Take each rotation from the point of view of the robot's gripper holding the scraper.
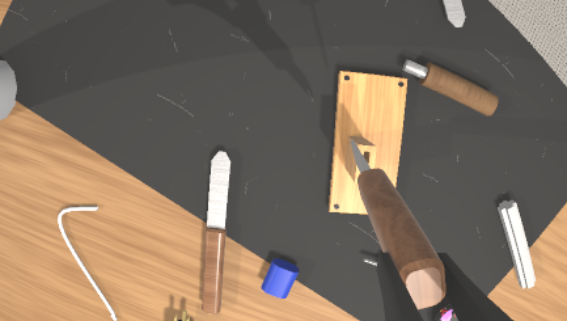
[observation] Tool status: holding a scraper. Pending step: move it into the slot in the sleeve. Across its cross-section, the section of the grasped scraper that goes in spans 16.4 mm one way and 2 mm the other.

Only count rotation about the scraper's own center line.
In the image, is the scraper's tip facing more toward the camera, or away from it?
away
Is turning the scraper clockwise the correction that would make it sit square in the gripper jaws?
yes
